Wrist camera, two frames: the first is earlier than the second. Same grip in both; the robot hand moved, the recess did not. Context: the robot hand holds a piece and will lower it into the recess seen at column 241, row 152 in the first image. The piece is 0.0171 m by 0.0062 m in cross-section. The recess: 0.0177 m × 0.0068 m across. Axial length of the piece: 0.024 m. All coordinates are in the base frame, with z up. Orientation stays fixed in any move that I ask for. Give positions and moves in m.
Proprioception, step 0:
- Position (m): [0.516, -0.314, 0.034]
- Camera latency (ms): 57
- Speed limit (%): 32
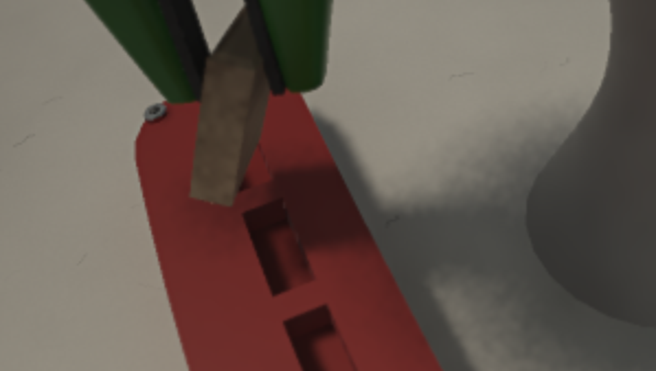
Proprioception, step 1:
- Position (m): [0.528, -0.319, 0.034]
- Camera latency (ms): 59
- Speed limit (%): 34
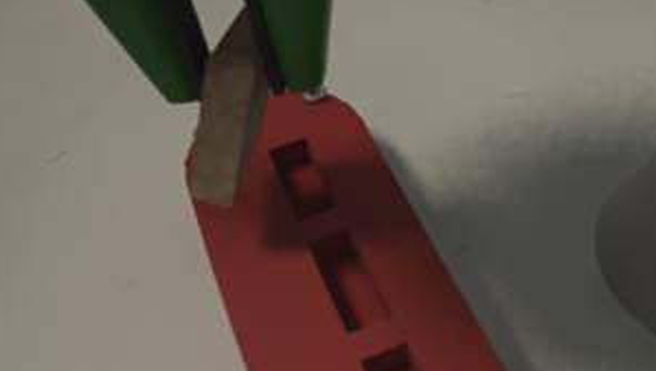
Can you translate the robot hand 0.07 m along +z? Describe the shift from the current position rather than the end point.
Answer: [0.000, 0.000, 0.070]

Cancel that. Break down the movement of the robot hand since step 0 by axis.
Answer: [0.012, -0.005, 0.000]
